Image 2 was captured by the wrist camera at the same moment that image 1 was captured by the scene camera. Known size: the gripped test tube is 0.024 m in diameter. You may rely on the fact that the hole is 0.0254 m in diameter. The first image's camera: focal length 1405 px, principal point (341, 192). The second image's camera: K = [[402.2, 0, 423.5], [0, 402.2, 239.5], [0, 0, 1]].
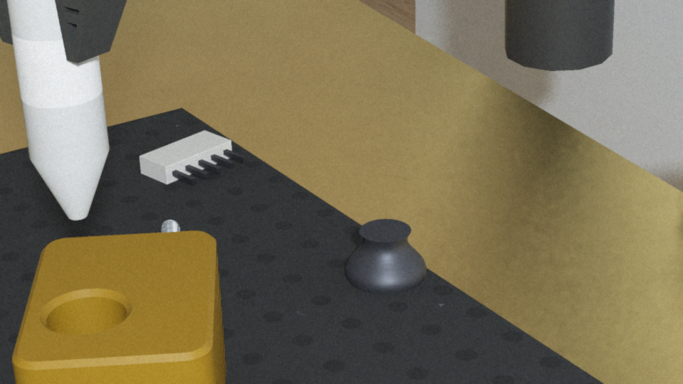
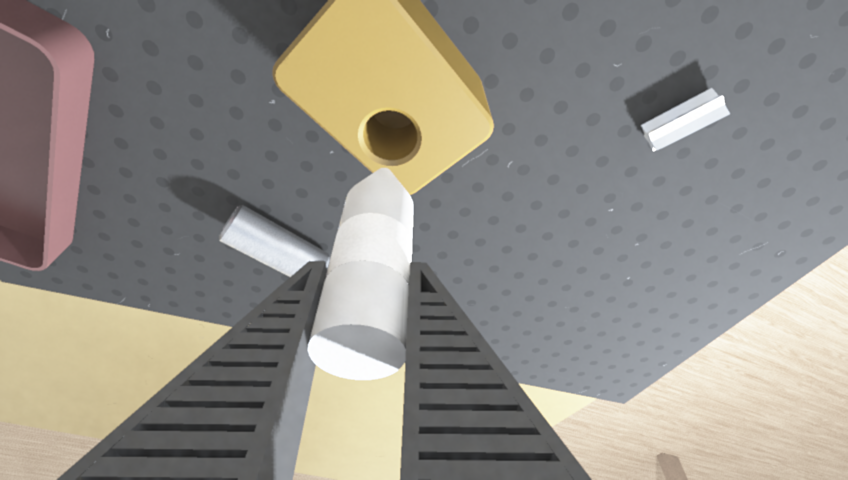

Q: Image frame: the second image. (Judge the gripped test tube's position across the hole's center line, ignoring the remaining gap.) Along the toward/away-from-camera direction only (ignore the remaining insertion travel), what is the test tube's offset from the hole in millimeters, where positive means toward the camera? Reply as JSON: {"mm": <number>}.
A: {"mm": 1}
